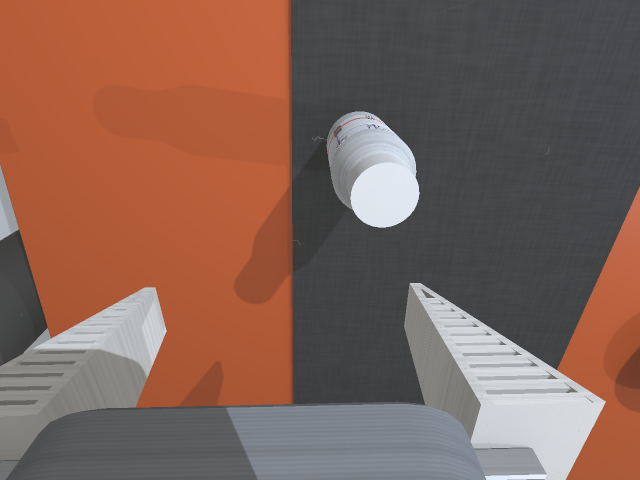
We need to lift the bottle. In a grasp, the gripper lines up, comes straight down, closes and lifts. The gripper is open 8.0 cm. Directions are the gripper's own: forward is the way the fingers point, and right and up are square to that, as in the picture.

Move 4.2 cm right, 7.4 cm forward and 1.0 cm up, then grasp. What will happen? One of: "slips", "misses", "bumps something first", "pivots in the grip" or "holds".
holds

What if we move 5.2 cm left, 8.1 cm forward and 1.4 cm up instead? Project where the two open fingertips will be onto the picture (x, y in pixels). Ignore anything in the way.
(111, 188) and (270, 186)

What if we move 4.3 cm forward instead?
(197, 247) and (383, 244)
